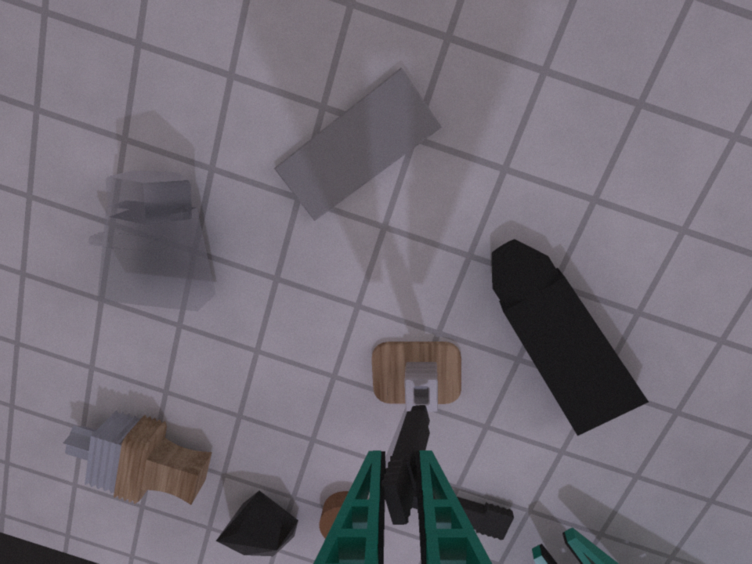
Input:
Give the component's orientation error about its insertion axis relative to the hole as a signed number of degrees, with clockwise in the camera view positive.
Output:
-12°

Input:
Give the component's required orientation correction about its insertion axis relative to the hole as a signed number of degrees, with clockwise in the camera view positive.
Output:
12°

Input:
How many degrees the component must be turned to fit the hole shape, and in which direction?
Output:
12° clockwise

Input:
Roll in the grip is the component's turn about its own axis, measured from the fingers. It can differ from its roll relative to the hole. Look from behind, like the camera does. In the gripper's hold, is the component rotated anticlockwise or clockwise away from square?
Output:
It's rotated anticlockwise by 13 degrees.

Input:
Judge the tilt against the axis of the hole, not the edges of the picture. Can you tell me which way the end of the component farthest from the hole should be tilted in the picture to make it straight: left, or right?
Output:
Right

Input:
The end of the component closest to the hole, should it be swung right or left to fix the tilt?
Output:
It should be swung left.

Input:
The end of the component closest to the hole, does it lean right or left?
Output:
It leans right.
